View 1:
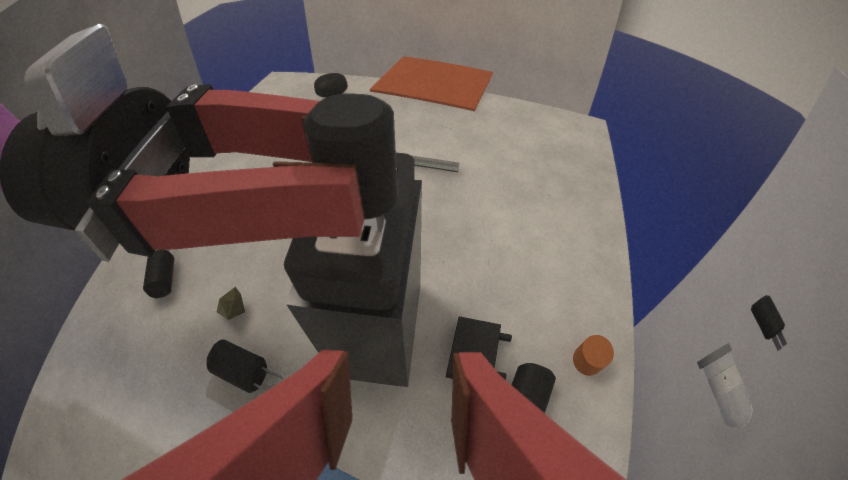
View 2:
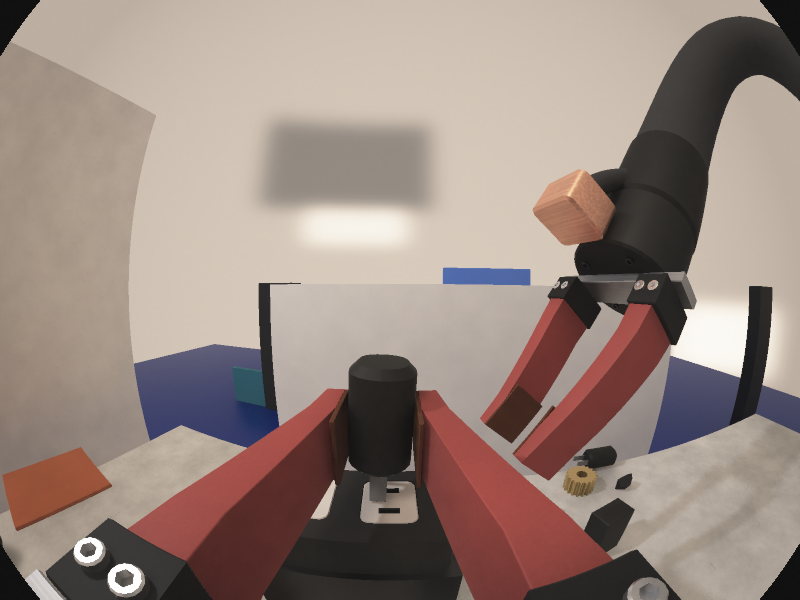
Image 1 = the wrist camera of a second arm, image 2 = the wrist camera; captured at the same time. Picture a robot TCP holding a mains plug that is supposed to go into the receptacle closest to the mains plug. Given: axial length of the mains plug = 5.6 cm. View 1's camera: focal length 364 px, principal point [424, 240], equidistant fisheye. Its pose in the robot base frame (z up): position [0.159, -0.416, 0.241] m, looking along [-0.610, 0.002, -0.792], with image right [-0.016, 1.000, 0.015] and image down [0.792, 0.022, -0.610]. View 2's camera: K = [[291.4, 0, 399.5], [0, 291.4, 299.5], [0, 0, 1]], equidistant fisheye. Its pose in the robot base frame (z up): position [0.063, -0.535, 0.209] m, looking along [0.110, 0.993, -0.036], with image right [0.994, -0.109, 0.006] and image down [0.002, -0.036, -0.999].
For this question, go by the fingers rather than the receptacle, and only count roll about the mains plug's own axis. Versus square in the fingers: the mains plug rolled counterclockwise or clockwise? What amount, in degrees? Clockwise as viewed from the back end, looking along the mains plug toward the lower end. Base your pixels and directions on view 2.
0°

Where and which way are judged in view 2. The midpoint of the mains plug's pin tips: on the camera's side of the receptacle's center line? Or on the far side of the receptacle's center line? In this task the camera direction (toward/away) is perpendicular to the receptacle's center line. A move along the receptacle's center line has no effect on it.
Far side

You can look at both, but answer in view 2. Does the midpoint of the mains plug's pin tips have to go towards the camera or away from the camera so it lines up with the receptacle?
Towards

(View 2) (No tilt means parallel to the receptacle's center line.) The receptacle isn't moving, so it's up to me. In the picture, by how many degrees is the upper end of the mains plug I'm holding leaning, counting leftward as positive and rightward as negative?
-3°

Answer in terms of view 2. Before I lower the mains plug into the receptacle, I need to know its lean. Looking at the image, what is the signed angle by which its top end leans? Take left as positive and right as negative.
-3°

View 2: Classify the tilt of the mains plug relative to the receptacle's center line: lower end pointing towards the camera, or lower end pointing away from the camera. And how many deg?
0°
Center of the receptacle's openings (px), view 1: [350, 232]
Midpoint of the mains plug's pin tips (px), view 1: [365, 224]
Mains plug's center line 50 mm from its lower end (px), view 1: [349, 123]
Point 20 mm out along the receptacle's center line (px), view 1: [342, 196]
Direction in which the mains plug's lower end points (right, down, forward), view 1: [-0.02, 0.57, 0.82]
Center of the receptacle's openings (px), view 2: [389, 500]
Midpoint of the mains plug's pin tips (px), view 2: [378, 491]
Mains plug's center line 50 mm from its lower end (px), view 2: [383, 376]
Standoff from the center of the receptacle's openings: 0.3 mm
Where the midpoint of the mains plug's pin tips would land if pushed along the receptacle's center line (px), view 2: [378, 491]
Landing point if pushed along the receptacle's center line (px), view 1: [366, 224]

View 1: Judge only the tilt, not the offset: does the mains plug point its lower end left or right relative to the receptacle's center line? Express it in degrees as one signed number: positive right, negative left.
1
